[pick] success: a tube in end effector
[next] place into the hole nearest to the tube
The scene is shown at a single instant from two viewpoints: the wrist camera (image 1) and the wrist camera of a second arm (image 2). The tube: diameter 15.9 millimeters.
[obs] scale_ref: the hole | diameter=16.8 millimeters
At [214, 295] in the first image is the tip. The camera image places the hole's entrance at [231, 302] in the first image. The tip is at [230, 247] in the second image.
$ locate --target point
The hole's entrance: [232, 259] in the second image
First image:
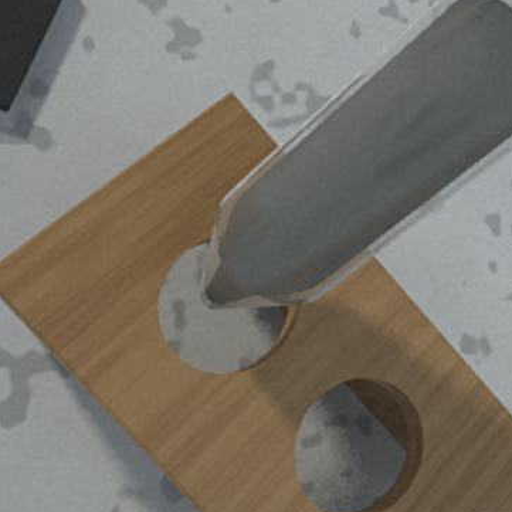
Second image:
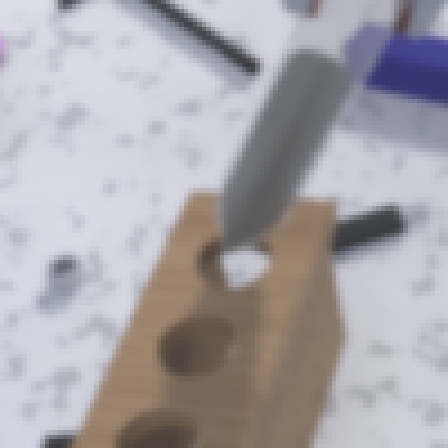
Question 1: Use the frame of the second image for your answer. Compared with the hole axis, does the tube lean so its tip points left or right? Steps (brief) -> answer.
Tip at [230, 247]
50 mm back along its center line: [311, 88]
If it were straight, that would be at [180, 62]
The difference has a component of 119.6 px right
At about 5.31 px/mm, that's 119.6 / 5.31 = 22.5 mm
Its back end leans asin(22.5 / 50) = 27° that way, so its tip points left
Final answer: left
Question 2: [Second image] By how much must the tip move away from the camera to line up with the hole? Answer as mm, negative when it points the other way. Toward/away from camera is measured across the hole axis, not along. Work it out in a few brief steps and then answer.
Tip at [230, 247], hole at [232, 259]
Gap along the axis ≈ 1.1 mm
Pushed straight in, it lands at [231, 251]
Its miss has a component of 7.8 px away from the camera
Scale that way ≈ 3.19 px/mm
Offset = 7.8 / 3.19 = 2.4 mm
Final answer: -2.4
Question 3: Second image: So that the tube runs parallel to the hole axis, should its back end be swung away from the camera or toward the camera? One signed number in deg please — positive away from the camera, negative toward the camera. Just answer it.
13
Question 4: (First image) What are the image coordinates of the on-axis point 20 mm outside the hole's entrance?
[267, 290]
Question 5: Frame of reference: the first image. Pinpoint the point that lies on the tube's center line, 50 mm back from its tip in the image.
[484, 69]
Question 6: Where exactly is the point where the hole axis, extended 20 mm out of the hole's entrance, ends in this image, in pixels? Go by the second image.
[213, 190]
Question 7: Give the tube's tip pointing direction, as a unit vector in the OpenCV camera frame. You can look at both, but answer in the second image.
[-0.42, 0.55, 0.72]
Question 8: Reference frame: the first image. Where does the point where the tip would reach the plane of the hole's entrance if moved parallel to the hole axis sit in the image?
[212, 295]
